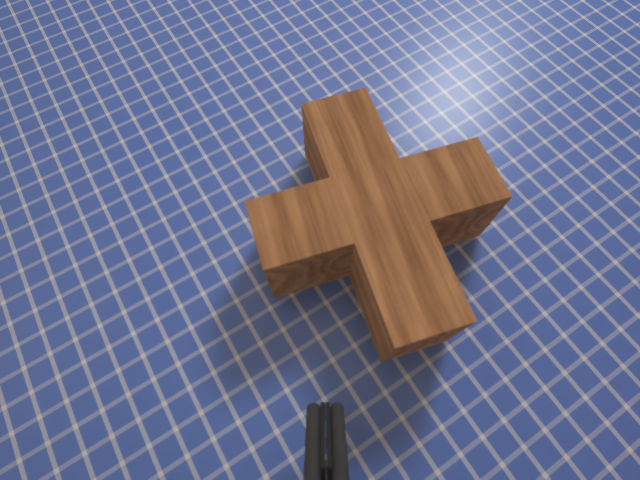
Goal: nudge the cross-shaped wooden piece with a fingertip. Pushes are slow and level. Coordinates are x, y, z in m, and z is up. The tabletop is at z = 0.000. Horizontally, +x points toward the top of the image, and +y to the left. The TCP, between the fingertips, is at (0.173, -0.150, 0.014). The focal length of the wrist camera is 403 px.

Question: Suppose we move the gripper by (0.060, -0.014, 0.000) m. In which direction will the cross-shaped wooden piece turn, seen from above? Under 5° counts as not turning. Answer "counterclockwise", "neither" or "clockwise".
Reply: neither

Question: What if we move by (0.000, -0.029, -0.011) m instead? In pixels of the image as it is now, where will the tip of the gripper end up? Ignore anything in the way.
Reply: (417, 421)

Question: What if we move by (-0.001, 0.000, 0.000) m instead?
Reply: (325, 425)
